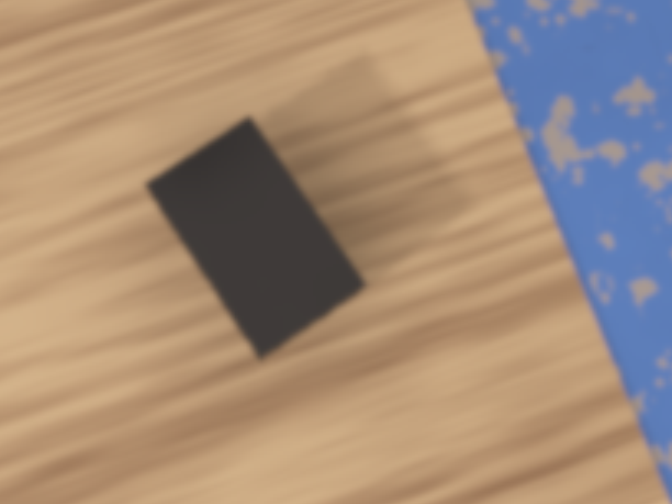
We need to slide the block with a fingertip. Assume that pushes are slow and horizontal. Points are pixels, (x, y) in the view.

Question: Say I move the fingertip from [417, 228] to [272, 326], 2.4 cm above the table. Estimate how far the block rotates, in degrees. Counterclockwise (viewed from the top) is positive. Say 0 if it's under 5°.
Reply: -48
